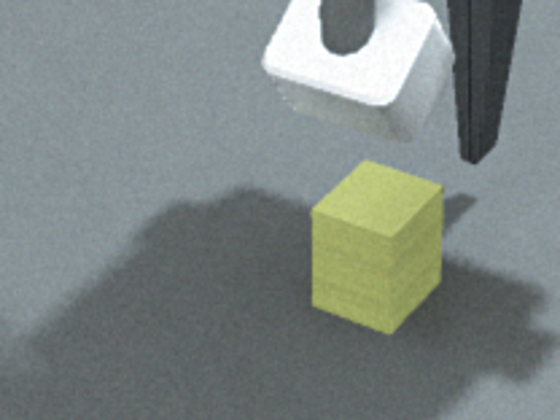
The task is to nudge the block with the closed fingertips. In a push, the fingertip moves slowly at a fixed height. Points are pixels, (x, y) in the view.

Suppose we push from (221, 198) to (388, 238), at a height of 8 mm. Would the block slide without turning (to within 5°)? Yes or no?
No
